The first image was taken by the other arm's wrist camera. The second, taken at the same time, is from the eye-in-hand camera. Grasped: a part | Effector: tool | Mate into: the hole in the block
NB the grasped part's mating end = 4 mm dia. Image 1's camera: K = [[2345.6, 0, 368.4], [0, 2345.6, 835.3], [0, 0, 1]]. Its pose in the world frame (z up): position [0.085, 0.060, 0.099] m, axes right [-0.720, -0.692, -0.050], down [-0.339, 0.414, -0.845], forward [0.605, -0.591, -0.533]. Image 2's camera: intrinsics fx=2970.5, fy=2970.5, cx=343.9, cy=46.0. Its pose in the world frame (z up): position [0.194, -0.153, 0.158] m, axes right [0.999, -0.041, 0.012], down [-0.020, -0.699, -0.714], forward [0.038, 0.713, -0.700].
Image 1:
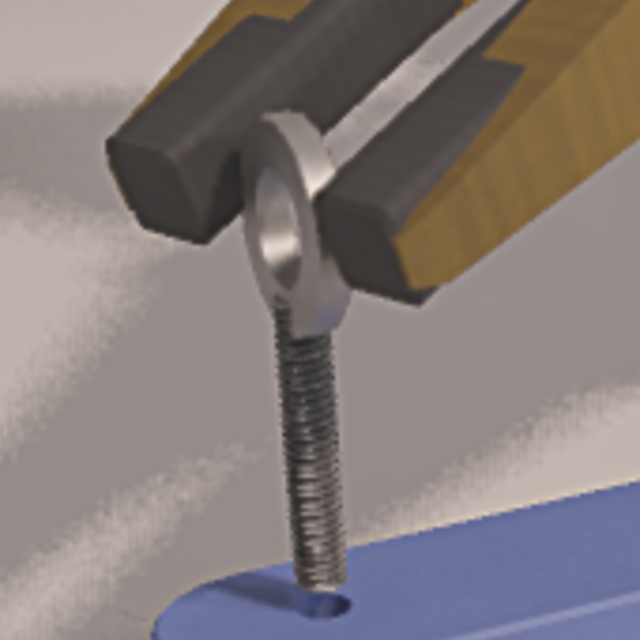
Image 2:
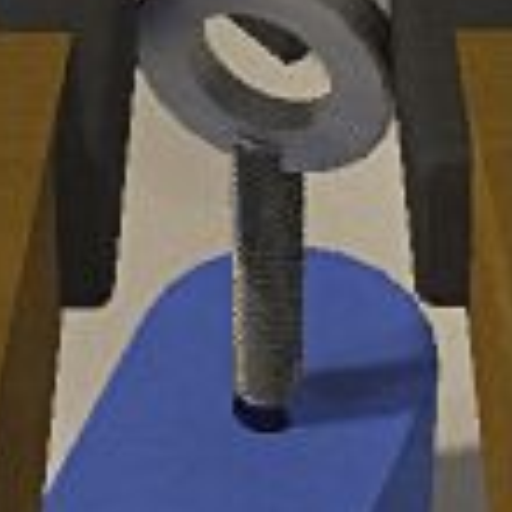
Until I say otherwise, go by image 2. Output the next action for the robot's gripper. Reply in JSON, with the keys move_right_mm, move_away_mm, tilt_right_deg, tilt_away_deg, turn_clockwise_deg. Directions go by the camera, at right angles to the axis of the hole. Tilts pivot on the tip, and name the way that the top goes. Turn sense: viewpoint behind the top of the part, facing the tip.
{"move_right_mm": 0.0, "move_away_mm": -0.1, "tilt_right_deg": 0, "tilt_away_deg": 0, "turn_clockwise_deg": 0}
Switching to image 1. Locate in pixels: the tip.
(320, 581)
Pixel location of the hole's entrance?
(323, 606)
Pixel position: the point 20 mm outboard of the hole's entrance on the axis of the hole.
(305, 341)
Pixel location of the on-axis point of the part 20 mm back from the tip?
(301, 313)
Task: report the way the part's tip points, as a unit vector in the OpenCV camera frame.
[0.05, 0.84, 0.53]
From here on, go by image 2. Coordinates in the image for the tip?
(268, 382)
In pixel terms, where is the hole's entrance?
(268, 404)
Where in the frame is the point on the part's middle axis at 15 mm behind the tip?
(267, 203)
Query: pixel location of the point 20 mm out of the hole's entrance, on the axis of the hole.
(266, 166)
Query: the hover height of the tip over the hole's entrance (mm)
2.0
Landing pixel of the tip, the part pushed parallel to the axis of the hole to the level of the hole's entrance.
(268, 403)
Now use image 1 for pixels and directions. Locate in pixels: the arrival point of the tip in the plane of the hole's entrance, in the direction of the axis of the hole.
(322, 606)
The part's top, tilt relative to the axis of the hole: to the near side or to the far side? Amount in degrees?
0°
